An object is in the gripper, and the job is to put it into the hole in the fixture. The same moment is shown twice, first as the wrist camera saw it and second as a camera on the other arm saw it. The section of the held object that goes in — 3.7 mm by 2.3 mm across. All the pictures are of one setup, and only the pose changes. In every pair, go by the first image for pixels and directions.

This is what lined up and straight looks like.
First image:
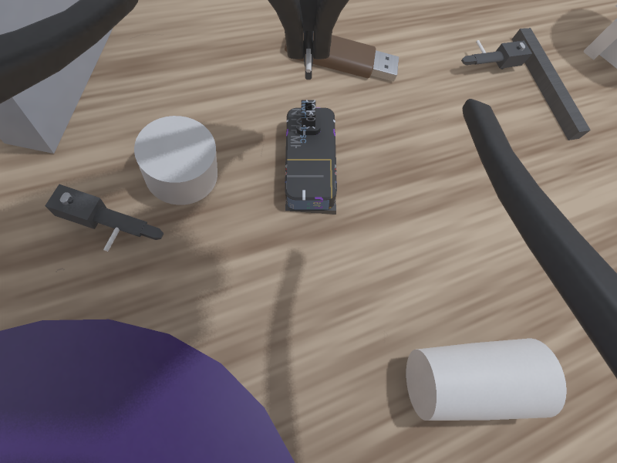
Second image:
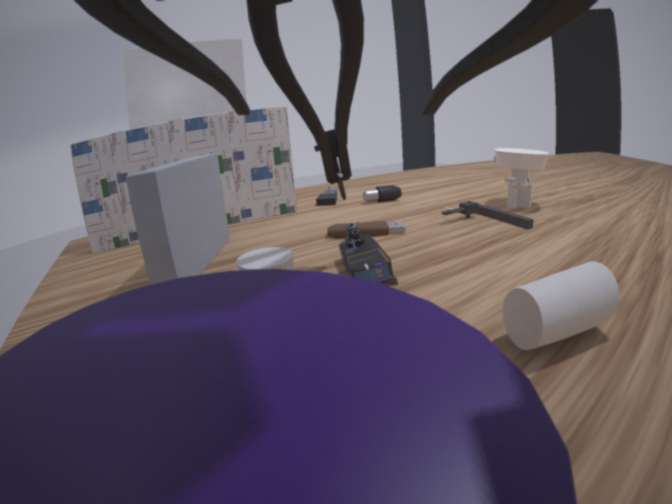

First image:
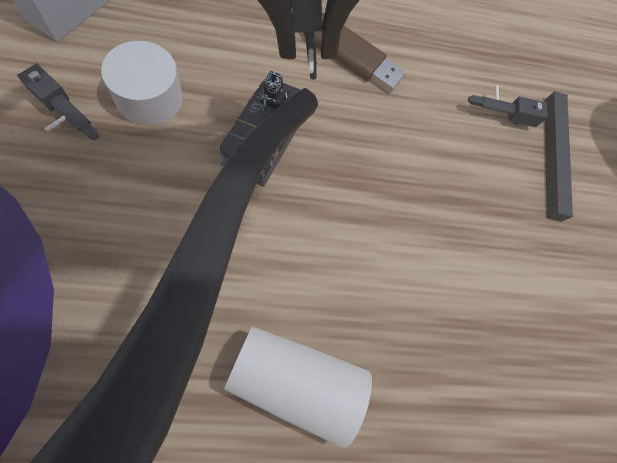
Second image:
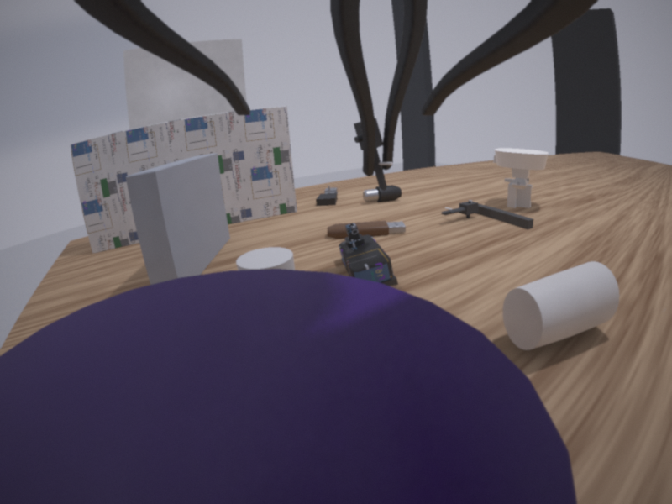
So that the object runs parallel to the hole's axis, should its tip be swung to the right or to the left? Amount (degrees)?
left, 4°
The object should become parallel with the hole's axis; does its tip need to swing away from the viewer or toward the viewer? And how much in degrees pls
toward, 1°
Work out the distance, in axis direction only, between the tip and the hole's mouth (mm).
15.5 mm

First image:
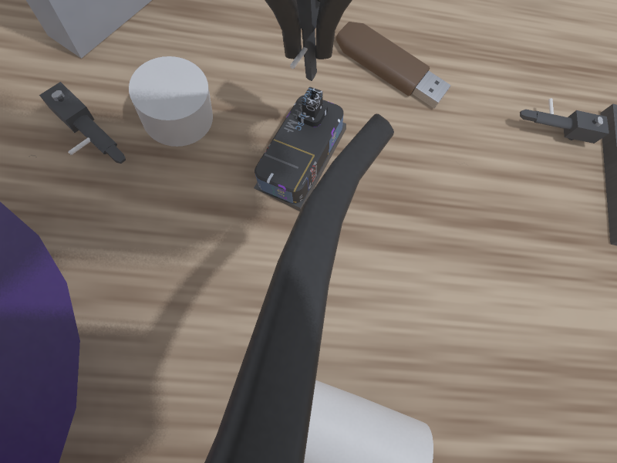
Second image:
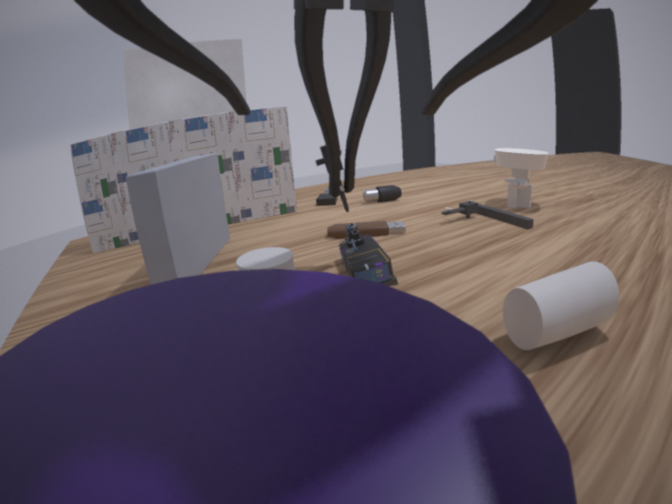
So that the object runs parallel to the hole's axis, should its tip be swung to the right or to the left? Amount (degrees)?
left, 2°
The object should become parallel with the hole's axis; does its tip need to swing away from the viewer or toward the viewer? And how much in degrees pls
away, 1°
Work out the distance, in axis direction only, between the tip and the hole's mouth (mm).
7.9 mm

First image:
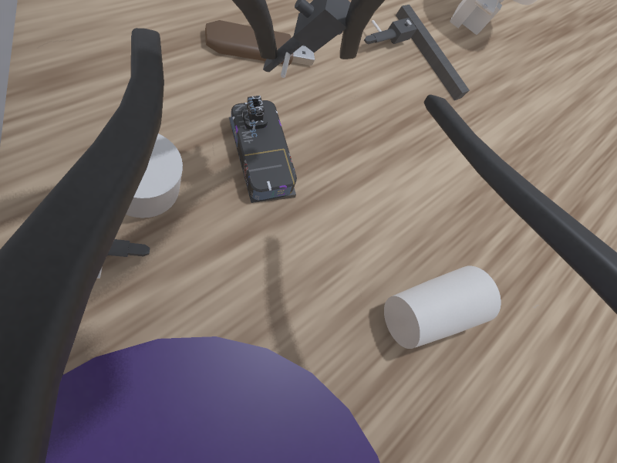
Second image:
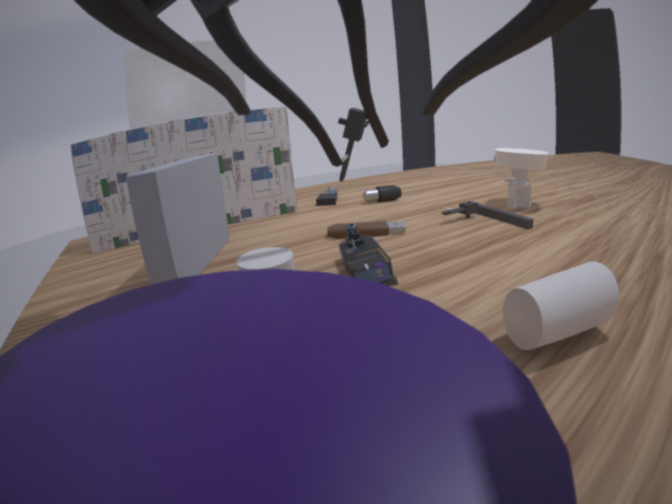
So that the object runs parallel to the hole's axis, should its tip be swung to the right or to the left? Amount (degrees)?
right, 28°
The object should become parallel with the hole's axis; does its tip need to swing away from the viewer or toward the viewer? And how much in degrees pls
toward, 7°
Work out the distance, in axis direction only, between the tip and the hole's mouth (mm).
25.7 mm
